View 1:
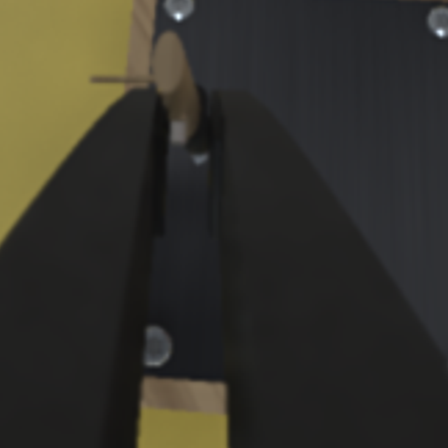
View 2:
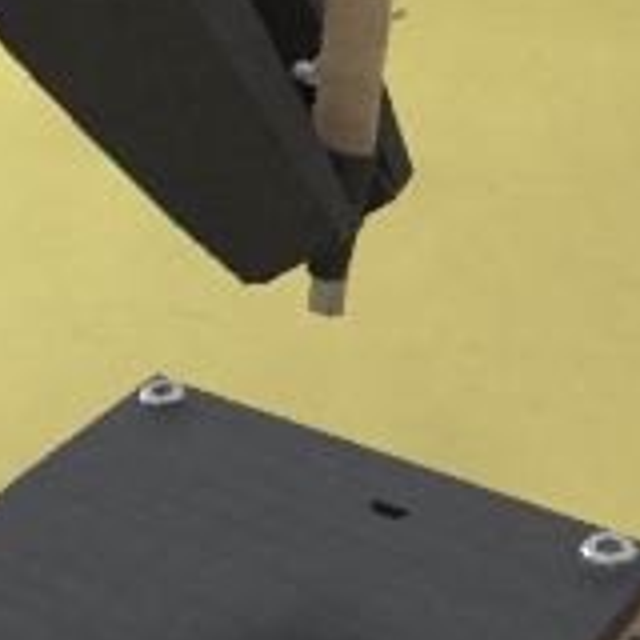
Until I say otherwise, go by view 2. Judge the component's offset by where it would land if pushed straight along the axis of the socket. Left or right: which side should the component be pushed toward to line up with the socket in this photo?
right
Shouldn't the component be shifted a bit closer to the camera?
Yes
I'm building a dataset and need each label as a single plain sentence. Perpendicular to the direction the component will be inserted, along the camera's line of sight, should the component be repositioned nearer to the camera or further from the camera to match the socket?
It should be repositioned nearer to the camera.
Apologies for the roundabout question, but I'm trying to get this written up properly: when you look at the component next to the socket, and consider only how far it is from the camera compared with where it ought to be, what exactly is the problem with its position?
It's too far from the camera
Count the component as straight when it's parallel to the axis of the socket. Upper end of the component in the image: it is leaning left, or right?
right
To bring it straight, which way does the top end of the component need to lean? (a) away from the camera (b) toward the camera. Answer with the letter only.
b
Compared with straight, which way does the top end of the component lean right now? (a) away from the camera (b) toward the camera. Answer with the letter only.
a
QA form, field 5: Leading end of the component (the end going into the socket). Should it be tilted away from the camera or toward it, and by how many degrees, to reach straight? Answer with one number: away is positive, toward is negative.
4°
